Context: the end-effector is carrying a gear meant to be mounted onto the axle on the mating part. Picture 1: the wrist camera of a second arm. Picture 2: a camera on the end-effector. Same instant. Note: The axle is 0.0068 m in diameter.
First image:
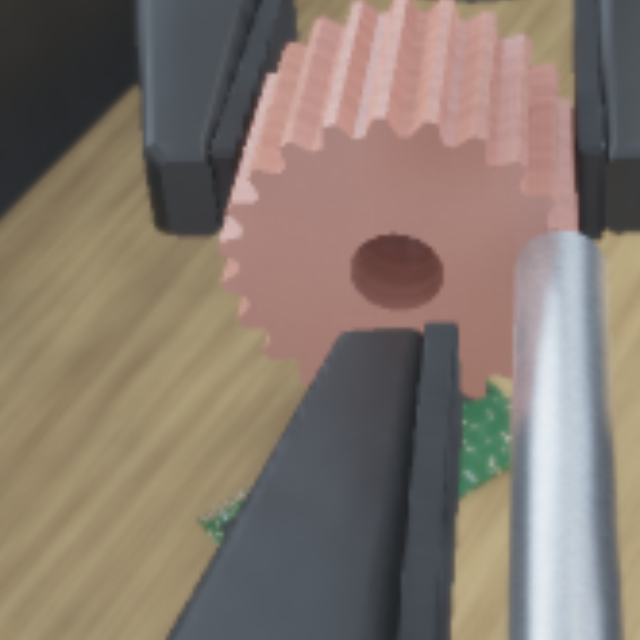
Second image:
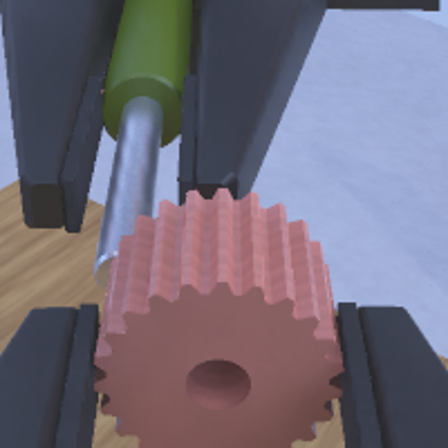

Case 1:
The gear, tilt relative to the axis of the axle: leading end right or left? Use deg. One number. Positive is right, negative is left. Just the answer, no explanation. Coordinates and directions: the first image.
-0.5
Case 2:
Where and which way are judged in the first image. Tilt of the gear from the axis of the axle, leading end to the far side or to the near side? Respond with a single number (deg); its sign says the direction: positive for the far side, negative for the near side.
1.0
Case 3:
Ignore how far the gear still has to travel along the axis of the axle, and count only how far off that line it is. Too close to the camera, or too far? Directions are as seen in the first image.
Too far.
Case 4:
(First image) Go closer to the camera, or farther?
Closer.
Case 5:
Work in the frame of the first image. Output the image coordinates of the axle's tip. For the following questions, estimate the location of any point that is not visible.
x=561, y=264
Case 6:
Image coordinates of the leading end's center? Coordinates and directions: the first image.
x=396, y=272
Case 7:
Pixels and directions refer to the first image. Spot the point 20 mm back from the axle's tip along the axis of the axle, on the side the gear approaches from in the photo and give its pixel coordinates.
x=559, y=129
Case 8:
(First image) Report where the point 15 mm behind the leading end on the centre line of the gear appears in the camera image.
x=412, y=165
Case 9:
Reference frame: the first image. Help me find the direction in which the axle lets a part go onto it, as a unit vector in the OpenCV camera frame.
[0.03, 0.48, -0.87]
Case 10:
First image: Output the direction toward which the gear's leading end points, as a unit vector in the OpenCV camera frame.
[0.02, 0.50, -0.87]
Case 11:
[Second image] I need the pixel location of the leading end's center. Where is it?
x=219, y=283
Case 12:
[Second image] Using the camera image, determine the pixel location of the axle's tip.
x=119, y=275
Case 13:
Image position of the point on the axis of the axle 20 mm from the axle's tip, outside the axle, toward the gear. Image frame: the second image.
x=105, y=381
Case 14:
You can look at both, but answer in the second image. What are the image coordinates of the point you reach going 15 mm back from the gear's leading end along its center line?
x=218, y=359
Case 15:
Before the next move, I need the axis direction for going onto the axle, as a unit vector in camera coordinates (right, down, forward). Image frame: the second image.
[0.00, -0.49, 0.87]
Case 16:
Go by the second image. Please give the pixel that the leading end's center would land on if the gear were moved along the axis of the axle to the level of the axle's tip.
x=219, y=281
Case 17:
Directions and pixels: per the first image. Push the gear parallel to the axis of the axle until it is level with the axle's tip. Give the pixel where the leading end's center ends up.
x=396, y=276
